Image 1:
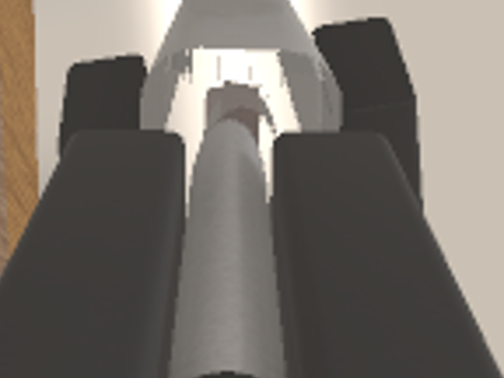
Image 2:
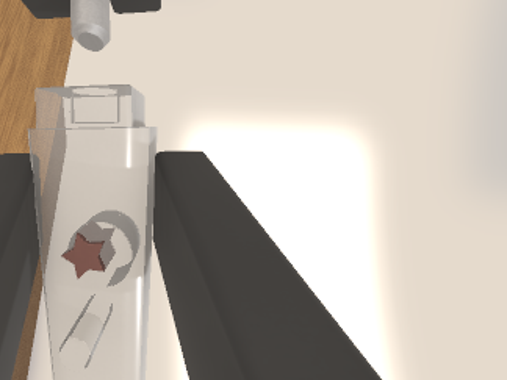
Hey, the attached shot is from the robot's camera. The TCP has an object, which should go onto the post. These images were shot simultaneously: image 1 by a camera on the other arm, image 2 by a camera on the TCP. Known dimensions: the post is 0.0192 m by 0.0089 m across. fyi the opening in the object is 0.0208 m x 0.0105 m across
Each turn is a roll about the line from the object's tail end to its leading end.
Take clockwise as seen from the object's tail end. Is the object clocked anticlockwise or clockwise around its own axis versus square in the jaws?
anticlockwise
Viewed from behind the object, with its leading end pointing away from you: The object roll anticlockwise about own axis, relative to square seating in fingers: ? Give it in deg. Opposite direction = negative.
11
